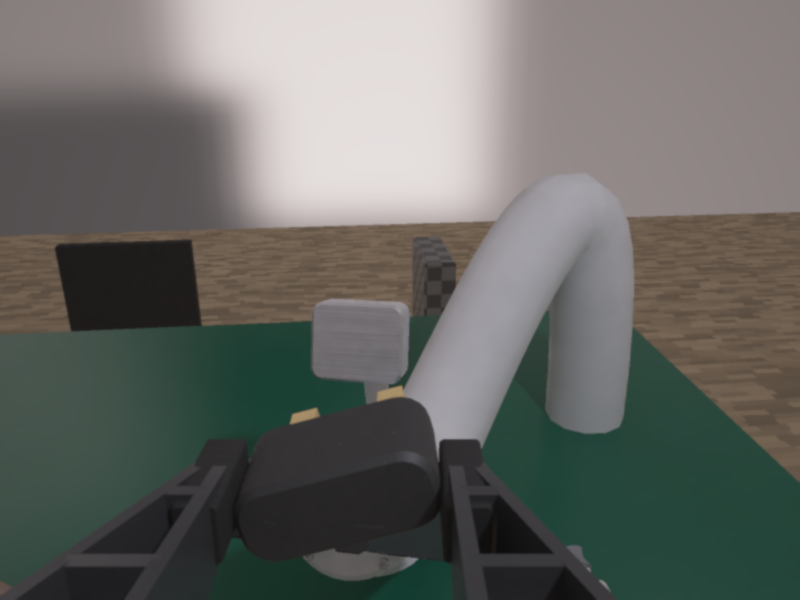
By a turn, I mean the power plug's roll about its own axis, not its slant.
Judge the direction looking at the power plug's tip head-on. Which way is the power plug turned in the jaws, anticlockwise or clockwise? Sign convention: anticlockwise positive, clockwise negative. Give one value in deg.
-15.4
